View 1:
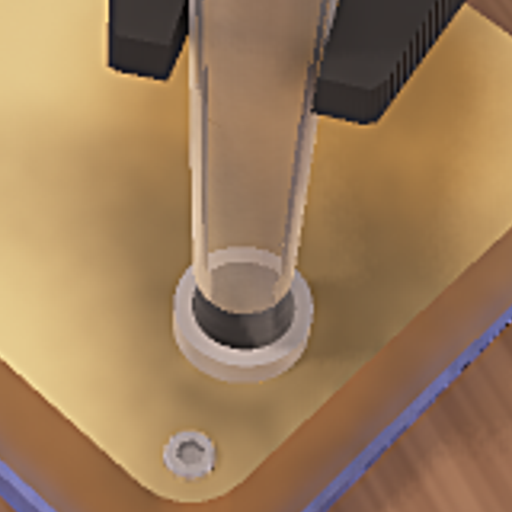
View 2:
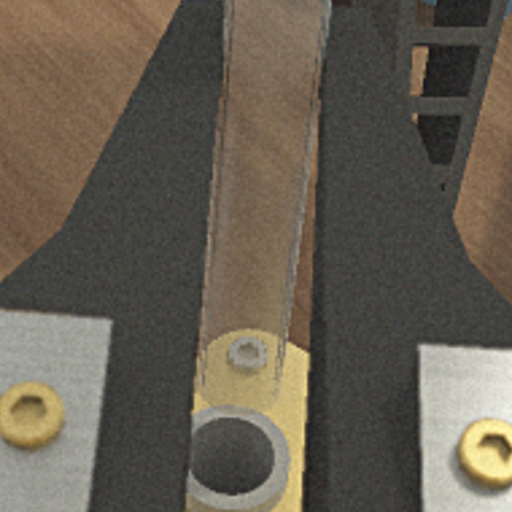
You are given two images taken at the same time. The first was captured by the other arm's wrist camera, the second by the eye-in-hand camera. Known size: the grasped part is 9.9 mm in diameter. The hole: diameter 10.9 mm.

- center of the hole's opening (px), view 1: [243, 305]
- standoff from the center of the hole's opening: 11.4 mm
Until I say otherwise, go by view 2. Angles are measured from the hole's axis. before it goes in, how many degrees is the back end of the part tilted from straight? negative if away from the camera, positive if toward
-10.5°
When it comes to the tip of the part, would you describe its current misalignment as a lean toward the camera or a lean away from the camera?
Toward
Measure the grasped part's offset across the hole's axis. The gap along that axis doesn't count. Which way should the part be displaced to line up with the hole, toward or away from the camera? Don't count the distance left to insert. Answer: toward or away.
toward
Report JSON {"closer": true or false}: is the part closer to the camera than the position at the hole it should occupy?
{"closer": false}
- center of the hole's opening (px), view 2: [230, 455]
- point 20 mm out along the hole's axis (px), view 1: [258, 195]
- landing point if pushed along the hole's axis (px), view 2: [233, 436]
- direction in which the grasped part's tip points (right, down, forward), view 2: [-0.05, 0.80, 0.60]
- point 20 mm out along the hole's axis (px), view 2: [240, 361]
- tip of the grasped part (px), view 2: [238, 384]
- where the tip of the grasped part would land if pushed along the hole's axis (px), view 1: [236, 325]
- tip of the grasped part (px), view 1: [244, 266]
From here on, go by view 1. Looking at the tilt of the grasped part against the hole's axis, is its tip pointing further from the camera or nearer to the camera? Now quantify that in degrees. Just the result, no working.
further, 10.4 degrees
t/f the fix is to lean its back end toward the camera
false
